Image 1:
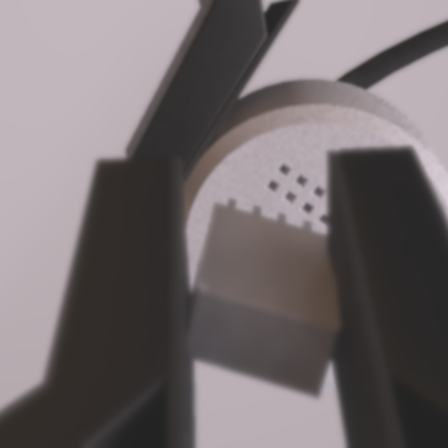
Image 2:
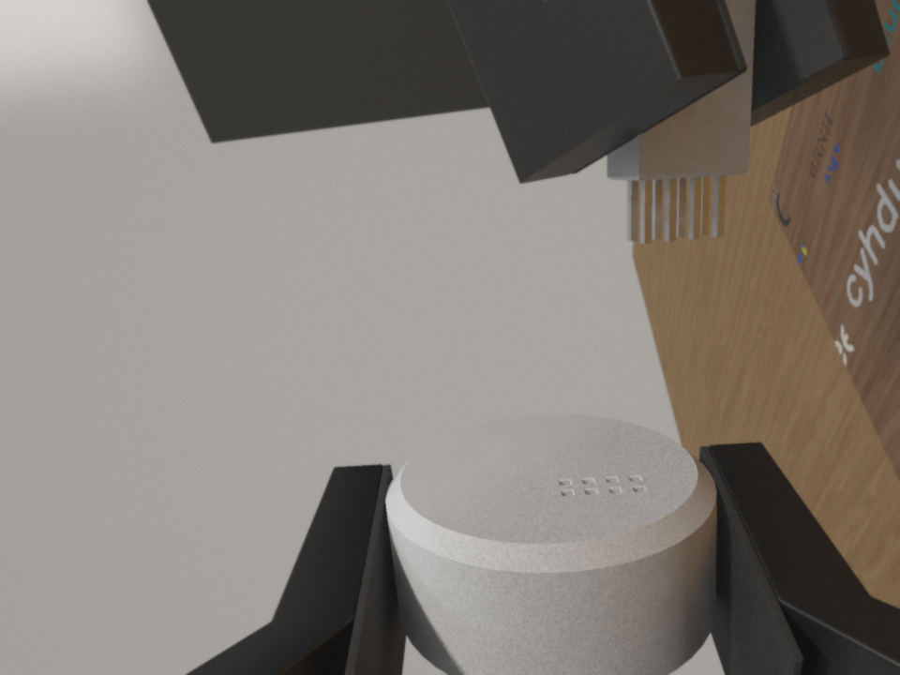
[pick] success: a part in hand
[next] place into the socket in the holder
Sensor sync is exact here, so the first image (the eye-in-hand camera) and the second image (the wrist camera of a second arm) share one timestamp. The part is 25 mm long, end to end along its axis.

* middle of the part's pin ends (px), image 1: (265, 225)
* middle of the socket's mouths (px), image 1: (304, 194)
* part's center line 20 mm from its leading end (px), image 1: (259, 315)
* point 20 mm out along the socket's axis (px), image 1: (314, 258)
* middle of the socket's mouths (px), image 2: (601, 485)
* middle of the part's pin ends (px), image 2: (675, 238)
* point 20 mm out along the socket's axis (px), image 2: (594, 305)
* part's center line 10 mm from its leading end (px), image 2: (677, 130)
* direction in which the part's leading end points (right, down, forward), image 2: [0.05, 0.97, 0.23]
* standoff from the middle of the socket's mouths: 26.4 mm
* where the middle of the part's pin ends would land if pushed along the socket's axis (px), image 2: (678, 490)
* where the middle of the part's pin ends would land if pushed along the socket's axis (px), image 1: (261, 147)
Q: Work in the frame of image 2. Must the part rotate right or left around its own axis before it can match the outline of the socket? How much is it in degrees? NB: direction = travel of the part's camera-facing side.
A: left, 18°
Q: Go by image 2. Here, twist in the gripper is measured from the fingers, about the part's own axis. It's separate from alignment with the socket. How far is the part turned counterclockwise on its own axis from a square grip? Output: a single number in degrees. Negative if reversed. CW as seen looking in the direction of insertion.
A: -18
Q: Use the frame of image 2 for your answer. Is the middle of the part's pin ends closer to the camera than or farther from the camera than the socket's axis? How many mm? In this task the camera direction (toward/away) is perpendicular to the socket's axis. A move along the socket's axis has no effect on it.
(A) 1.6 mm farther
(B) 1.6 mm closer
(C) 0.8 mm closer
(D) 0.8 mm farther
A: C
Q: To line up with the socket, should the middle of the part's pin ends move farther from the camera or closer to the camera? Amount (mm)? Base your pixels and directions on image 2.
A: farther, 0.8 mm
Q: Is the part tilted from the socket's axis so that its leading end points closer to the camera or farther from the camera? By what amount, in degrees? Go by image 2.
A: closer, 2°
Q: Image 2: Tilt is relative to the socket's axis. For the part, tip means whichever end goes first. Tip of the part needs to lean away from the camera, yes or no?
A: Yes
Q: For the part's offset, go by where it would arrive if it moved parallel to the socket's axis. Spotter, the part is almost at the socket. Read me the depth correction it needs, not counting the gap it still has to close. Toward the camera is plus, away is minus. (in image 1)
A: -6.5 mm
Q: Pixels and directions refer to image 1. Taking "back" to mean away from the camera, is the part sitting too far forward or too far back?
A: too far forward
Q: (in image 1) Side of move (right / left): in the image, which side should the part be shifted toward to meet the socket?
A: Right
